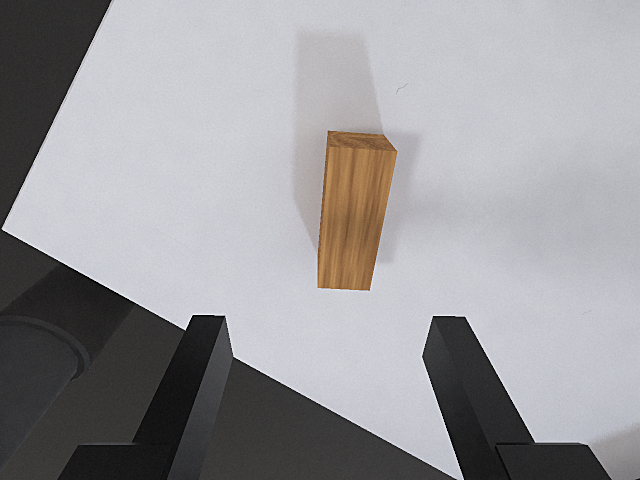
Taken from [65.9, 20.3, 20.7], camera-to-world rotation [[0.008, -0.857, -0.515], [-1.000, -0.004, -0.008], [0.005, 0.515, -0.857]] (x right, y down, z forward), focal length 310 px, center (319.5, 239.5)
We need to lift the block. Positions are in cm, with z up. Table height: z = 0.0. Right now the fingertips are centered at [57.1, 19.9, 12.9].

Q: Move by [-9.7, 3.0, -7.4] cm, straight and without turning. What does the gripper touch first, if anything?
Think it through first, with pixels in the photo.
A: Path of the gripper's tip: [328, 336] to [281, 349]
Height above the table: 12.9 cm to 5.5 cm
Nothing is in the way.
Answer: Nothing

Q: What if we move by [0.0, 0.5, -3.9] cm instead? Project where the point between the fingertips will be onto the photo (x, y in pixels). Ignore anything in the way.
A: [315, 271]

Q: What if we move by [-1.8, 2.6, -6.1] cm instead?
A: [278, 273]

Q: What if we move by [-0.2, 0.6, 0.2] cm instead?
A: [310, 343]

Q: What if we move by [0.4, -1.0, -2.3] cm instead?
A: [350, 286]

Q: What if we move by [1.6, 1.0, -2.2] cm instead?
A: [303, 264]

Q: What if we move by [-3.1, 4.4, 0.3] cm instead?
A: [217, 395]

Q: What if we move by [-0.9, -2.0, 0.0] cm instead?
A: [381, 352]
